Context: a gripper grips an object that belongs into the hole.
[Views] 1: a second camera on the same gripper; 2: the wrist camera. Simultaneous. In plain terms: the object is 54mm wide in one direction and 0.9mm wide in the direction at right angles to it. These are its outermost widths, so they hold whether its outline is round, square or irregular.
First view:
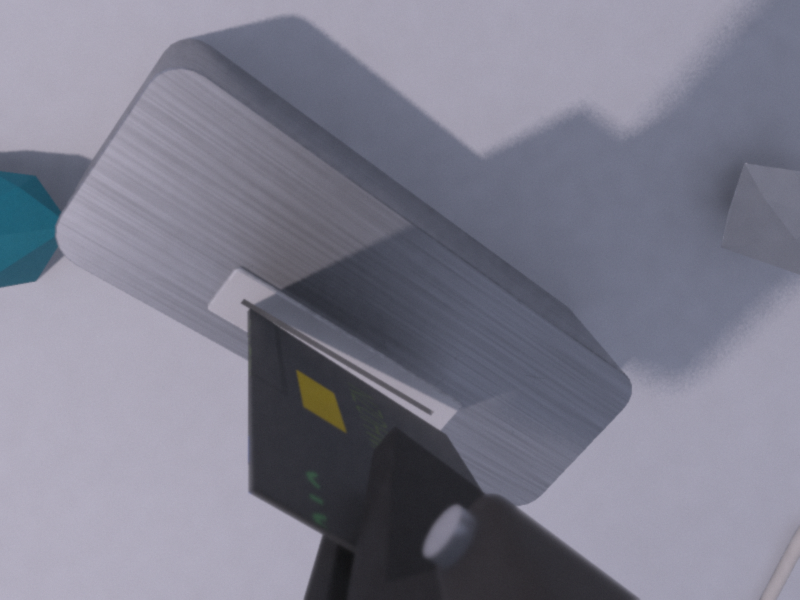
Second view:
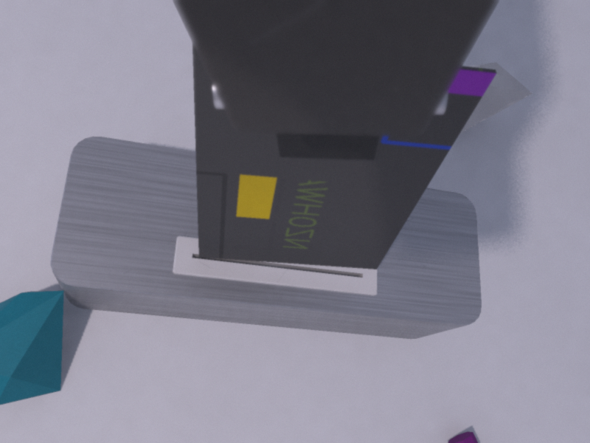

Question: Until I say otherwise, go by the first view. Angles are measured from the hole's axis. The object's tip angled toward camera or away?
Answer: away
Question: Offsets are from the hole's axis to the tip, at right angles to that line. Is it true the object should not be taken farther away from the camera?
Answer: Yes
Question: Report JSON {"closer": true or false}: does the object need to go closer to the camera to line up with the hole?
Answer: {"closer": true}
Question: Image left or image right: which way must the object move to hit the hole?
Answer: Image left
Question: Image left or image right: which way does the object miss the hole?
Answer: Image right
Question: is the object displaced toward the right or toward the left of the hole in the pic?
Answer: toward the right
